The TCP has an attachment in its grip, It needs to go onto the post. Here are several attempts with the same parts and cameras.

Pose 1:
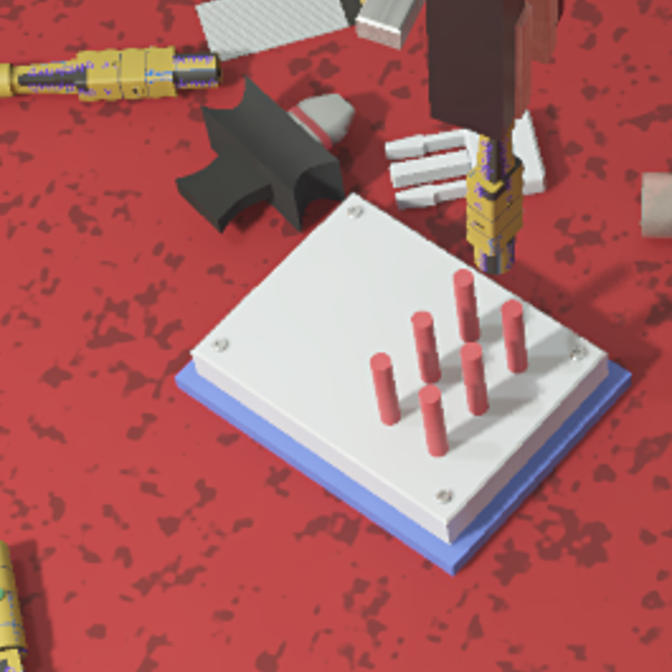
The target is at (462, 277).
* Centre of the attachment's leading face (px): (495, 258)

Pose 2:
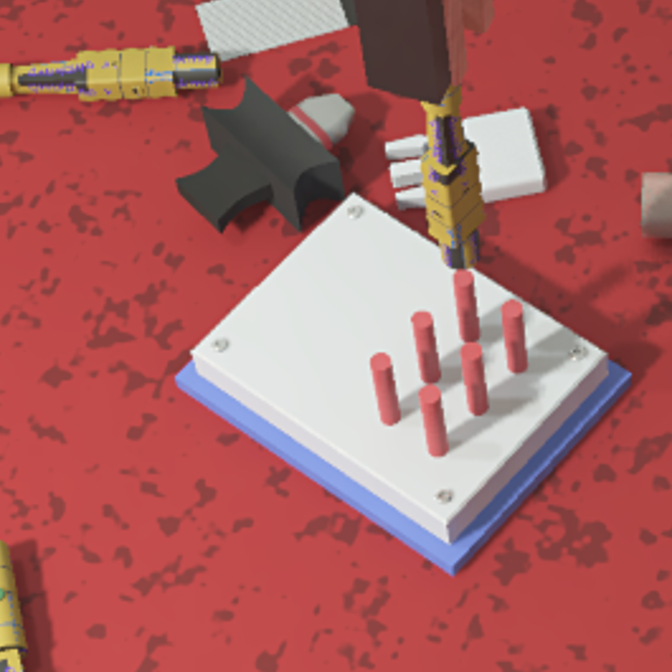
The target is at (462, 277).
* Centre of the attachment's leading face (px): (461, 254)
